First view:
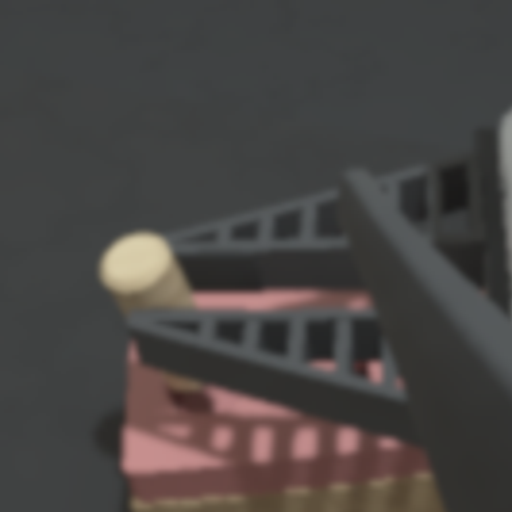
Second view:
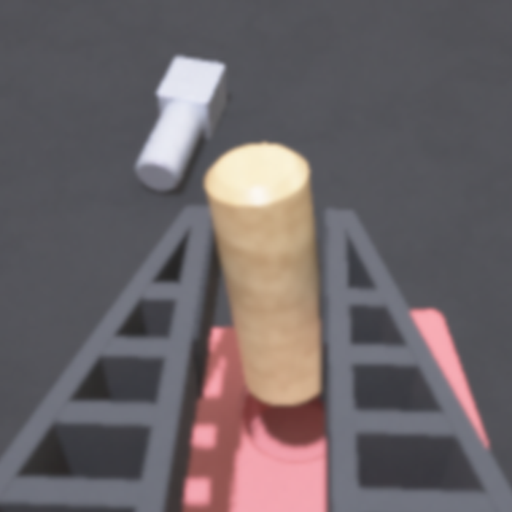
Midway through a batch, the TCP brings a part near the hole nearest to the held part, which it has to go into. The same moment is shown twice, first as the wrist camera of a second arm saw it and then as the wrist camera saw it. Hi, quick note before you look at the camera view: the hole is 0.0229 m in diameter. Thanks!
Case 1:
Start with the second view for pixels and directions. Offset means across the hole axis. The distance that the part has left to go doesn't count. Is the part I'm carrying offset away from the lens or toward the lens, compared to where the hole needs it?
It's offset away from the lens.
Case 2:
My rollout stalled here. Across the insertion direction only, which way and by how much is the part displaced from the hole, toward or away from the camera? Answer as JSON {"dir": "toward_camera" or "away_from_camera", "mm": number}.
{"dir": "away_from_camera", "mm": 1.9}
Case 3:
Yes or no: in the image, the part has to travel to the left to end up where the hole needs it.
No
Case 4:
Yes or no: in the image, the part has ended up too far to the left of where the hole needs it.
Yes
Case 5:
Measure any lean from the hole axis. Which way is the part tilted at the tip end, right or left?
Right
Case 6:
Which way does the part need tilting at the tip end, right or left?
Left
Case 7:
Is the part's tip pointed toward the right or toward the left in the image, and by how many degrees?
Toward the right, 7°
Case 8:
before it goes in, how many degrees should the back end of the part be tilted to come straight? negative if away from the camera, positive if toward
+7°
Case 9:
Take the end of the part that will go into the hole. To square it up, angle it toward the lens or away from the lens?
Away from the lens
